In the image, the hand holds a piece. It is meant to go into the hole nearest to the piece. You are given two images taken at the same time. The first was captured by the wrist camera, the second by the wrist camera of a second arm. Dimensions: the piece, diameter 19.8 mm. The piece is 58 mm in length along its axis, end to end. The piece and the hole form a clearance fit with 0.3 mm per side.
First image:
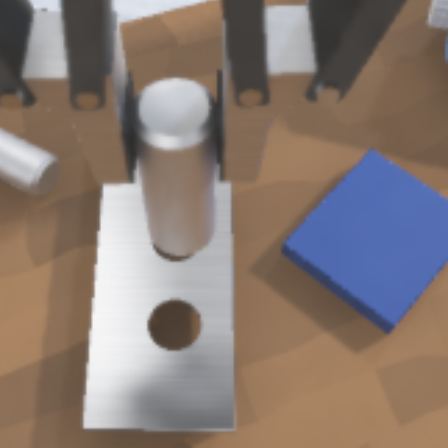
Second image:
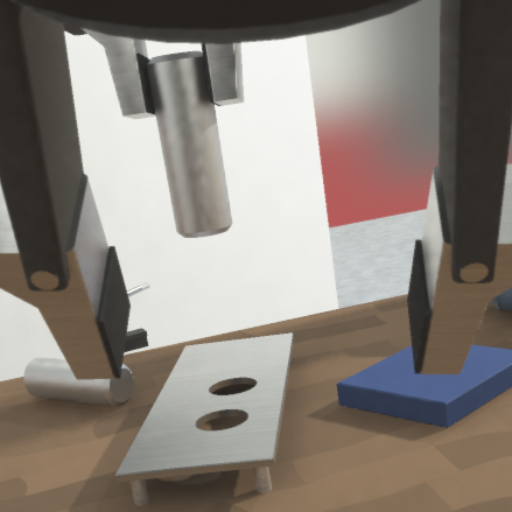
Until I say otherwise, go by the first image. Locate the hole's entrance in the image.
x=174, y=324
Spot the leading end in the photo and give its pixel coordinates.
x=181, y=228
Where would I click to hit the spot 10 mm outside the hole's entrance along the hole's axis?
x=173, y=315
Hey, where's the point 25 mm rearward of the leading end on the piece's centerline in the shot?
x=178, y=183
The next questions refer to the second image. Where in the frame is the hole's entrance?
x=221, y=419
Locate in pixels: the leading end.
x=205, y=233
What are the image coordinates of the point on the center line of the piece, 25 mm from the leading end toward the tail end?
x=193, y=158
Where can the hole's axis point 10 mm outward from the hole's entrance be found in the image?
x=217, y=394
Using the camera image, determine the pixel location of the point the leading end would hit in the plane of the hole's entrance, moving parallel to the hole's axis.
x=237, y=412
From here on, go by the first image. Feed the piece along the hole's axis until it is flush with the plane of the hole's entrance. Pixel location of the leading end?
x=189, y=310
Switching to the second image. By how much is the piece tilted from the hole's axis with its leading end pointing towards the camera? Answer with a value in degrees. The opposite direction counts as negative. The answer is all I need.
0
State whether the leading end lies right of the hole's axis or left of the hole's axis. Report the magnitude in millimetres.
6.3 mm right
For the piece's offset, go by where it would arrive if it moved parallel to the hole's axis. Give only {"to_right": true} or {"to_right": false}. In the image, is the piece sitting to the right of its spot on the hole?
{"to_right": true}
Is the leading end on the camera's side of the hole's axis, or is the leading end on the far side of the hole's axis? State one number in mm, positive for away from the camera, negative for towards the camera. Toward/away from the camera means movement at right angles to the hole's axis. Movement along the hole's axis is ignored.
4.5
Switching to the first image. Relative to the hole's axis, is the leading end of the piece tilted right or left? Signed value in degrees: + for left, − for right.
1
